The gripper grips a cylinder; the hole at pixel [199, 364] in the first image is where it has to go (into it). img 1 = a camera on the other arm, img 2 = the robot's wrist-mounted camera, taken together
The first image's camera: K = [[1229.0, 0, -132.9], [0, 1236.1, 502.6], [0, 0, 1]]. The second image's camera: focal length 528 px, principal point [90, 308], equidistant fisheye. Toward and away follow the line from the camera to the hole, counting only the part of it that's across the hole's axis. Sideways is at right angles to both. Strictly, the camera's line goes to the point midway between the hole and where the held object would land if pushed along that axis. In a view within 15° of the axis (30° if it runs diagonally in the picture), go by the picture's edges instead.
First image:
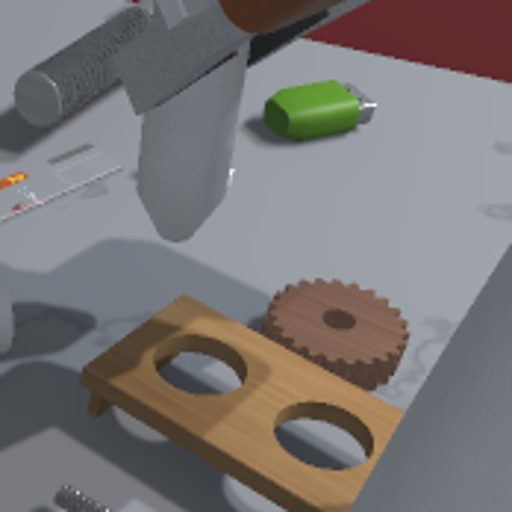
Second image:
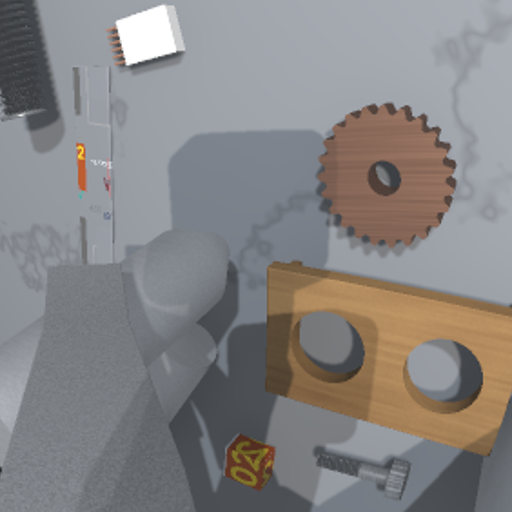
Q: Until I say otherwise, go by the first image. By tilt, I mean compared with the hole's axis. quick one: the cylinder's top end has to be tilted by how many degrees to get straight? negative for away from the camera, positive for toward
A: -4°
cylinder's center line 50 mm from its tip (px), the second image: [101, 338]
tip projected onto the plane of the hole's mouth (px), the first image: [168, 262]
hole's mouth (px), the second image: [326, 348]
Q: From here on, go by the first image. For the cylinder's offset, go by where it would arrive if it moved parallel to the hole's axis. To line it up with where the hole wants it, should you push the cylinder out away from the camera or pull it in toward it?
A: Pull in
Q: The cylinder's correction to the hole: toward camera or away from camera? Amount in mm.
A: Toward camera, 42.4 mm.
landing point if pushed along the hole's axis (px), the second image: [231, 236]
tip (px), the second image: [215, 247]
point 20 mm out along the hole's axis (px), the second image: [302, 382]
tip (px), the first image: [175, 231]
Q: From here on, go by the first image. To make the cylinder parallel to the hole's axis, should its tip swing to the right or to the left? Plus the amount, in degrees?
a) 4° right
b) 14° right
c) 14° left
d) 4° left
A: d
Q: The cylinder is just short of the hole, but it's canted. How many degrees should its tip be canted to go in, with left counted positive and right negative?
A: +4°
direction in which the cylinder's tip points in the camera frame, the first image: [0.09, 0.64, 0.76]
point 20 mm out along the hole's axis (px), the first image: [216, 303]
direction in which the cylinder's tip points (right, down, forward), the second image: [0.67, -0.49, 0.55]
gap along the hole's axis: 10.5 mm
